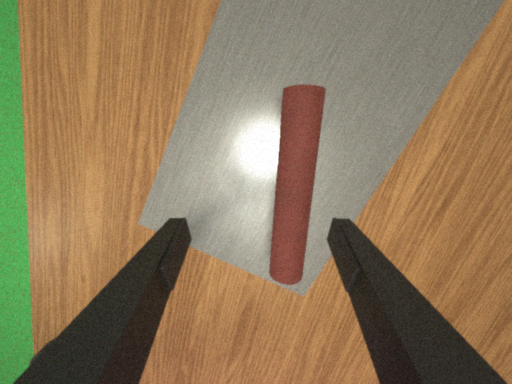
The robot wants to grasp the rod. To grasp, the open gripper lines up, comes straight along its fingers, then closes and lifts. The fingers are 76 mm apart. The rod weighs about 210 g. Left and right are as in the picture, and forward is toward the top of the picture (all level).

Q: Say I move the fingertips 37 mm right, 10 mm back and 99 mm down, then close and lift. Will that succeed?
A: Yes
